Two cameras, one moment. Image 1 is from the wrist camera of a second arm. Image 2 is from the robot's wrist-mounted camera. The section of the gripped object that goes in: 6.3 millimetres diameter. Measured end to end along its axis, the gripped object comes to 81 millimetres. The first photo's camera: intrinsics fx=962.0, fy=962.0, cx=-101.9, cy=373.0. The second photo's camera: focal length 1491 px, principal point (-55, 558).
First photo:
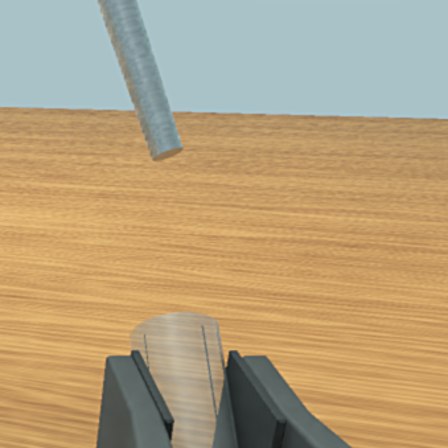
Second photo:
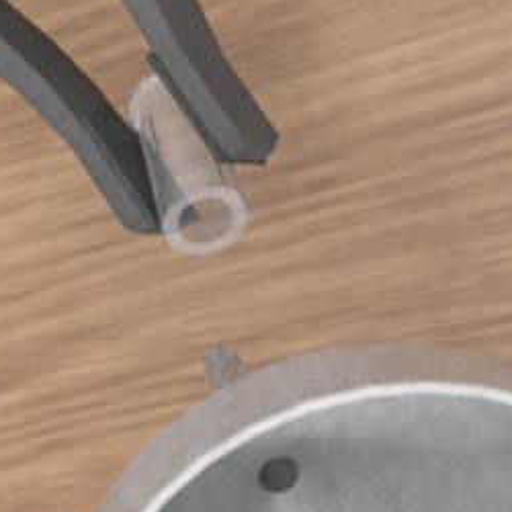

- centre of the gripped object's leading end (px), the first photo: (167, 154)
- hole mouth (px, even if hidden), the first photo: (173, 332)
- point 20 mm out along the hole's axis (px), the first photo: (158, 220)
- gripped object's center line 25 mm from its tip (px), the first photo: (120, 12)
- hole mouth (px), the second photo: (205, 221)
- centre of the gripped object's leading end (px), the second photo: (220, 362)
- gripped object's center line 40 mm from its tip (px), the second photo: (282, 482)
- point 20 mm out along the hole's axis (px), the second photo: (230, 310)
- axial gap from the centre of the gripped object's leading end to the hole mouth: 31 mm
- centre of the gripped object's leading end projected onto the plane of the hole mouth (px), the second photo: (183, 221)
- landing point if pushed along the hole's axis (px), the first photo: (192, 323)
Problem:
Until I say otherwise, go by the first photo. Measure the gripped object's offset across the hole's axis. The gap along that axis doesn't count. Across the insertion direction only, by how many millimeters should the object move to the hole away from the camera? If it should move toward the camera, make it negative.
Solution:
+2 mm
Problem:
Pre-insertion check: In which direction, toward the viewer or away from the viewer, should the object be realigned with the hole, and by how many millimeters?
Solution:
Away from the viewer, 2 mm
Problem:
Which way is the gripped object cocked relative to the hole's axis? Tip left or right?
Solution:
right
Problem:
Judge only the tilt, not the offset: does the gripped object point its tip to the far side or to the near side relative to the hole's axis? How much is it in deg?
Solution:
far side, 22 degrees
